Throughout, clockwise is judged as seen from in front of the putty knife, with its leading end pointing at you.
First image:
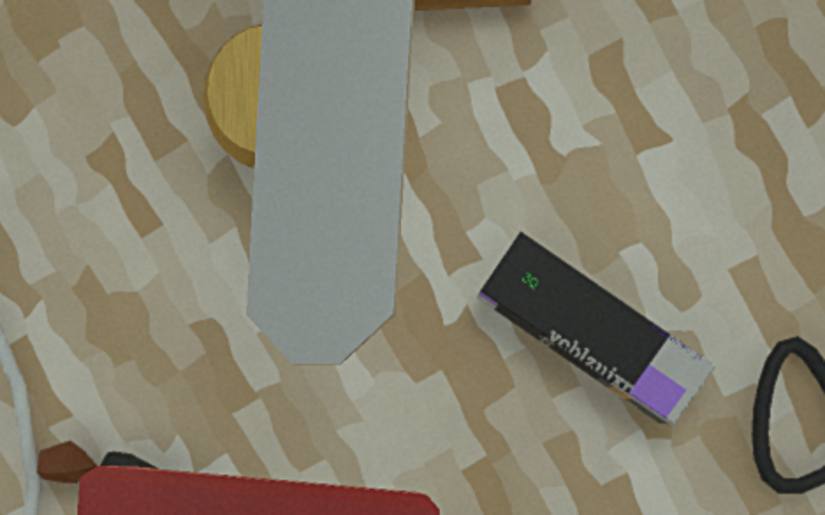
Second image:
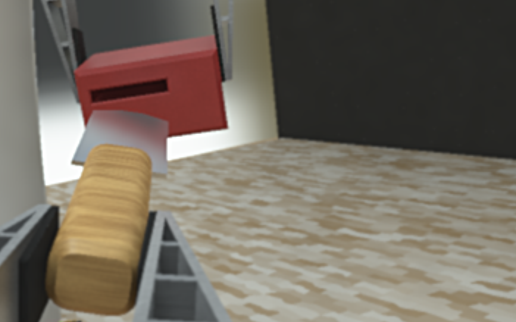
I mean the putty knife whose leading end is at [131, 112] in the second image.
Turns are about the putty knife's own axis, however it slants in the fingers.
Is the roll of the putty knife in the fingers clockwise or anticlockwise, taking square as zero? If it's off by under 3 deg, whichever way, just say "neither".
anticlockwise

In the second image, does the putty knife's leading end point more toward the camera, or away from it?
away

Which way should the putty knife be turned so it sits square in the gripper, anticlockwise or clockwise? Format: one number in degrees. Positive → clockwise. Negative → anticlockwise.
6
